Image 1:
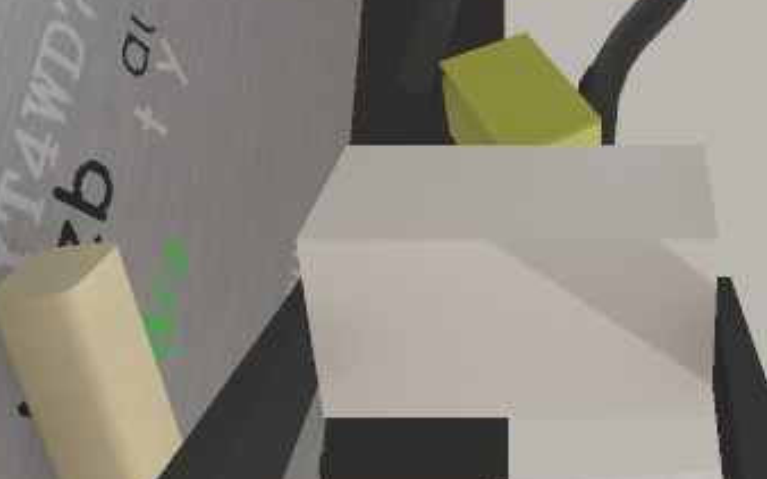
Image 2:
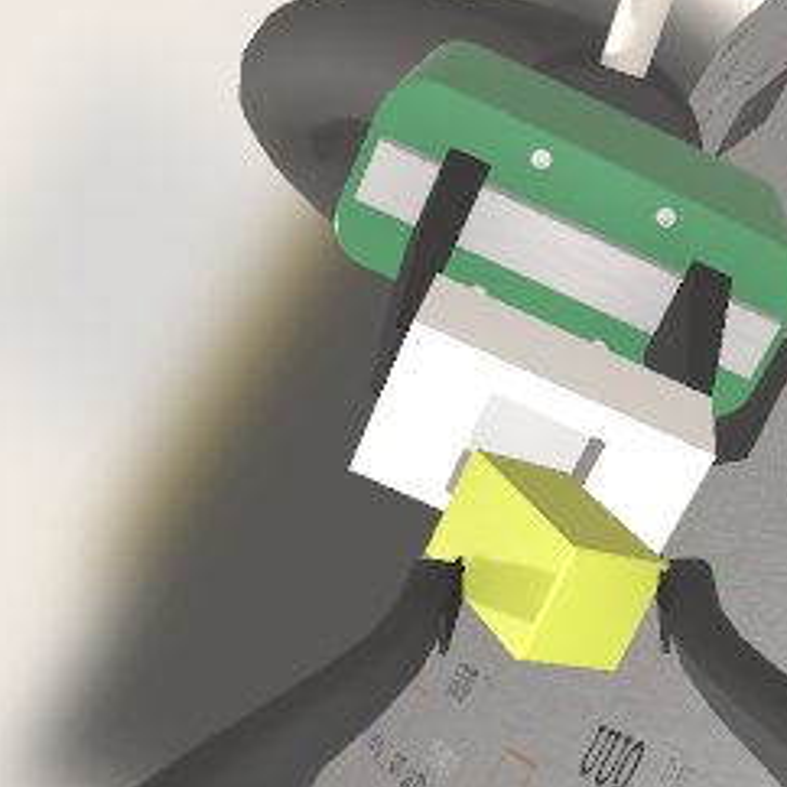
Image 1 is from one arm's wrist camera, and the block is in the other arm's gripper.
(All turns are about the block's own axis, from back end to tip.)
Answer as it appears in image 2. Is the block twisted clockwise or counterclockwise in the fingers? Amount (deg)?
31° clockwise
